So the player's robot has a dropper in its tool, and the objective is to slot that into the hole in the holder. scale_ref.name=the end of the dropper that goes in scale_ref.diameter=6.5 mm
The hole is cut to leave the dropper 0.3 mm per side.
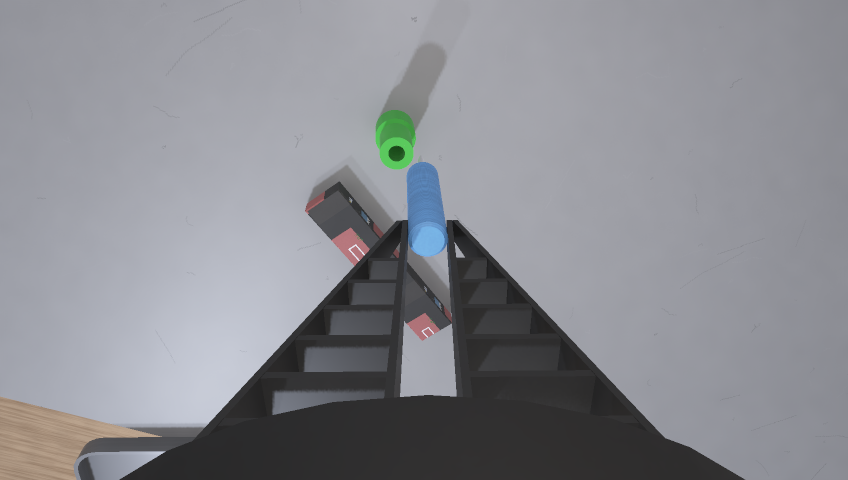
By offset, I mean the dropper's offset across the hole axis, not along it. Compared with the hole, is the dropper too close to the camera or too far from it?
Too close

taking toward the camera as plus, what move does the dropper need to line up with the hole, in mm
-6 mm

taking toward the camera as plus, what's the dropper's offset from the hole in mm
+6 mm

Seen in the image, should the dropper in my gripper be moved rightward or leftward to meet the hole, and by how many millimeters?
Leftward, 10 mm

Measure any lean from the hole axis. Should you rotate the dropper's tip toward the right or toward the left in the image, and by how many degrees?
Toward the left, 2°

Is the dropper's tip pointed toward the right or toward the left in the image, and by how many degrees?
Toward the right, 2°

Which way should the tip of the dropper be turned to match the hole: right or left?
Left
